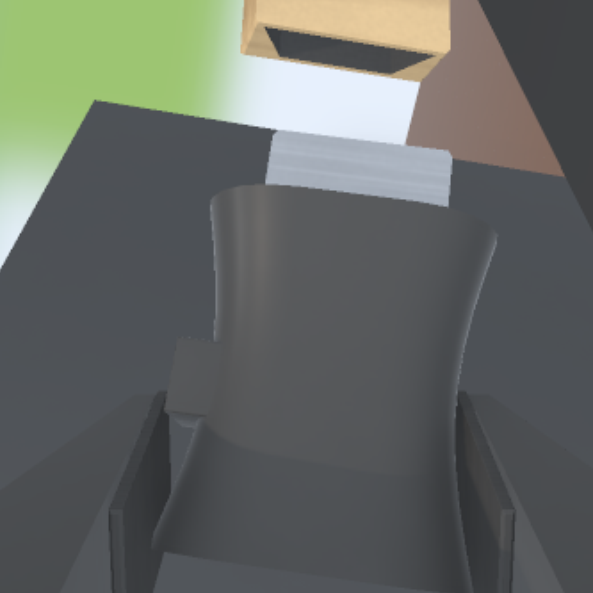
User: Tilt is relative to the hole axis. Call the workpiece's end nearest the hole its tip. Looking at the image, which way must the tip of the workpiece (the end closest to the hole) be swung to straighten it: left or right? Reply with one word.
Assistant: left
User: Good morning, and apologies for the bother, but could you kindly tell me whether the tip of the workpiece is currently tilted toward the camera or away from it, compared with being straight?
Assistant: Away
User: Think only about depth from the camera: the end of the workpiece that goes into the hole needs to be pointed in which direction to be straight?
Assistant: Toward the camera
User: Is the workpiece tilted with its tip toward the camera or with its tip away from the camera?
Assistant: It's tilted 2° with its tip away from the camera.
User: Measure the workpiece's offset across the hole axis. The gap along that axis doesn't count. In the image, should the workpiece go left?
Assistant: Yes
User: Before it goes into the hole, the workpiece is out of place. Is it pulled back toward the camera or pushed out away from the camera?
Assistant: Pushed out
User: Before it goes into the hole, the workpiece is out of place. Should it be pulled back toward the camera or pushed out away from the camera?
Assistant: Pulled back
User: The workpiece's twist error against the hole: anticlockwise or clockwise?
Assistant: The twist error is anticlockwise.
